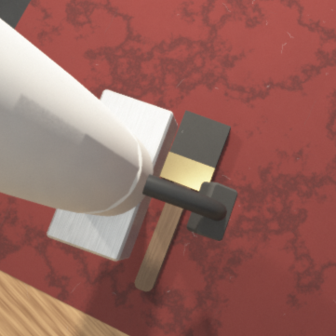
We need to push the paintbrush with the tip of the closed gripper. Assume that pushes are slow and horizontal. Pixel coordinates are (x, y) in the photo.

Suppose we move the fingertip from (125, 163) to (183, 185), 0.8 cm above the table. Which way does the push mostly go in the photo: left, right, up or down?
right

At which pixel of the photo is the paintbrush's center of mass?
(183, 184)

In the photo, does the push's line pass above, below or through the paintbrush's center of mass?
Through it

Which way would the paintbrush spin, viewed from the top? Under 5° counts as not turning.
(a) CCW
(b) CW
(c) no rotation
c
